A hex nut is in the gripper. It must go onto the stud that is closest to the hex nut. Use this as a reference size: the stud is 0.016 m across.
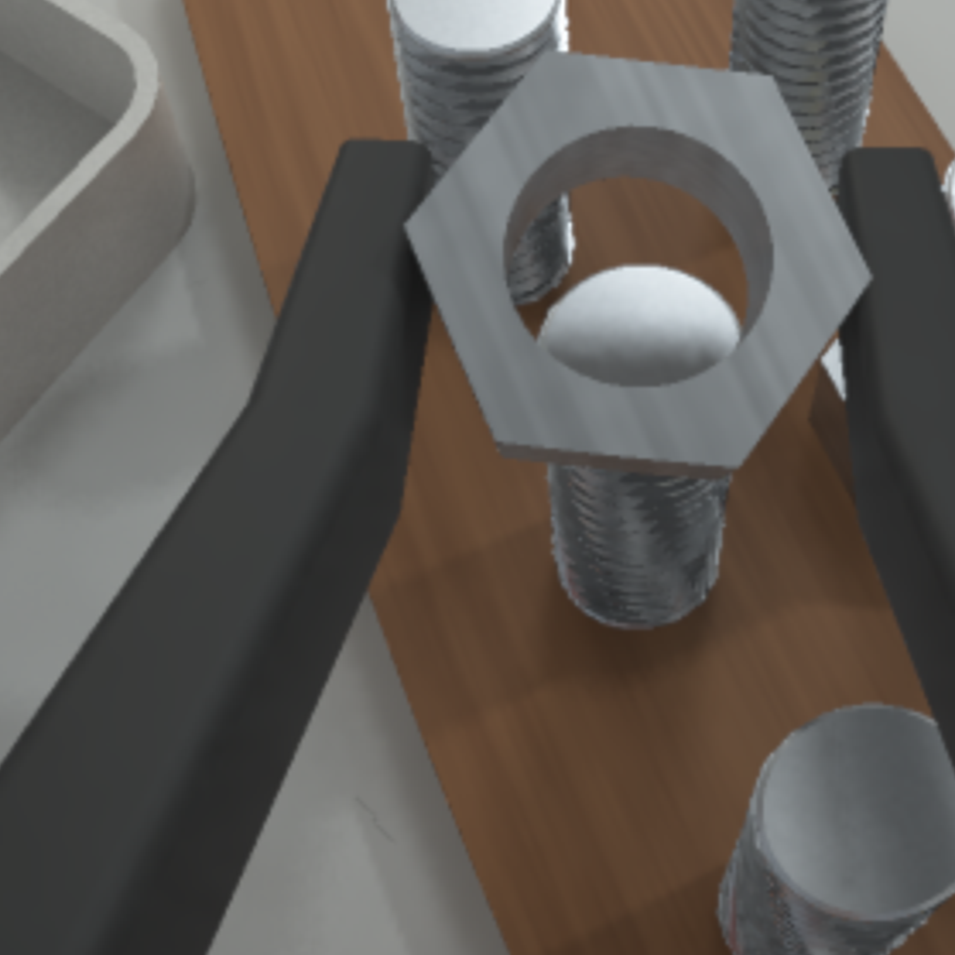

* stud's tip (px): [643, 347]
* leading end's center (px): [628, 292]
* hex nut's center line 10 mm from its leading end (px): [635, 265]
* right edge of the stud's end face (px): [740, 349]
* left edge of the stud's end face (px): [545, 344]
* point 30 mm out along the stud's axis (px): [650, 109]
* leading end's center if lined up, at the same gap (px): [644, 292]
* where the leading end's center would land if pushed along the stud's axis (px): [627, 347]
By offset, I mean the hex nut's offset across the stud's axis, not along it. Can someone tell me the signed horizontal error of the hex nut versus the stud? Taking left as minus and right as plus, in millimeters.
-1.2 mm
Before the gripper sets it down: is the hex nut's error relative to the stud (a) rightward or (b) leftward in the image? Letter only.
b
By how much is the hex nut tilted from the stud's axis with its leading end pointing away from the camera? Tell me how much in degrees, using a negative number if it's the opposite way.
20
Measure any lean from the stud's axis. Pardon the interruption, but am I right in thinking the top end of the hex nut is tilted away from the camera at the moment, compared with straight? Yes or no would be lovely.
No
